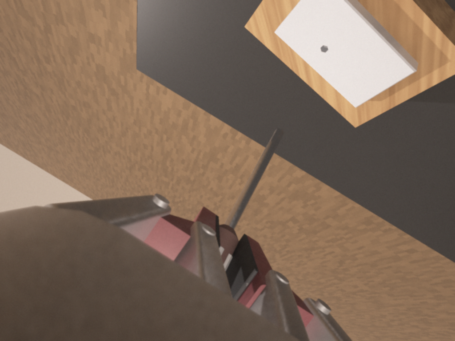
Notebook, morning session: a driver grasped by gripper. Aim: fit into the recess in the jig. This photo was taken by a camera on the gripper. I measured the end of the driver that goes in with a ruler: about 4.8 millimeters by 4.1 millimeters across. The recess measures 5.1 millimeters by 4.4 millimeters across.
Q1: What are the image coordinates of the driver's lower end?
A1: (279, 131)
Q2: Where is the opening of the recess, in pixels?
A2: (324, 49)
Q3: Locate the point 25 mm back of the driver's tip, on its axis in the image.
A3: (260, 167)
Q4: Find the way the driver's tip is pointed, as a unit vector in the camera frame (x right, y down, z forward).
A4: [0.44, -0.73, 0.52]
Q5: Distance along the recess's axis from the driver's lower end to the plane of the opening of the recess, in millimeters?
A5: 76.8 mm
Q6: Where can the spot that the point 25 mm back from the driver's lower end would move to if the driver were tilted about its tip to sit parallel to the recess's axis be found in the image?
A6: (260, 167)
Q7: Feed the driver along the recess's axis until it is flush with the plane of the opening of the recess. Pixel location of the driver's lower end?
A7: (322, 50)
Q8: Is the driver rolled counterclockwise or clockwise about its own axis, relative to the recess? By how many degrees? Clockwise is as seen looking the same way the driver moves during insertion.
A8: Unclear from this view: somewhere between 8° clockwise and 25° counterclockwise. A closer look or another angle would help.
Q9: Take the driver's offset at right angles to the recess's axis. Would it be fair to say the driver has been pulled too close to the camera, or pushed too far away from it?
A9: pushed
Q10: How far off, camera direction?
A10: 1.6 mm too far from the camera.
